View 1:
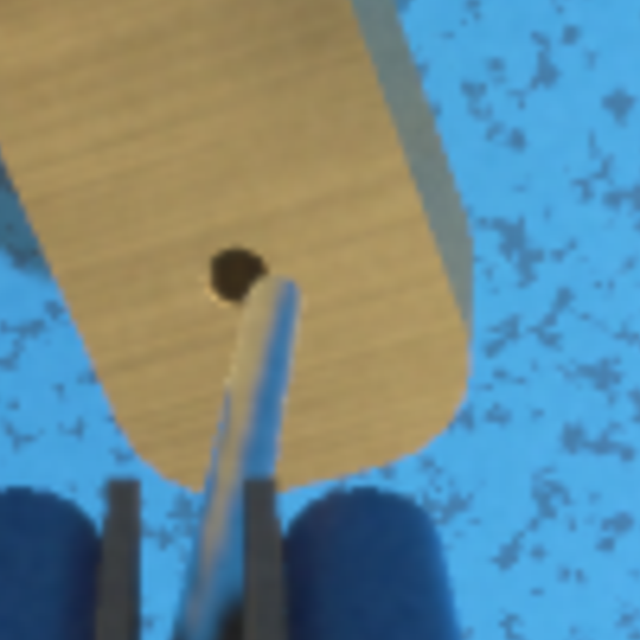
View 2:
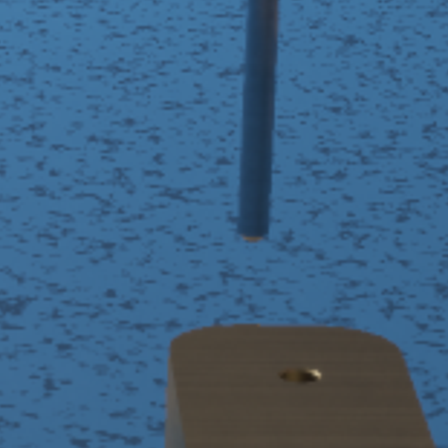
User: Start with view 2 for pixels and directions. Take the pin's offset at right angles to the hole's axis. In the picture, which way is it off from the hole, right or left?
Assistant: left

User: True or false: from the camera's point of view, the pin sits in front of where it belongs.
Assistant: True
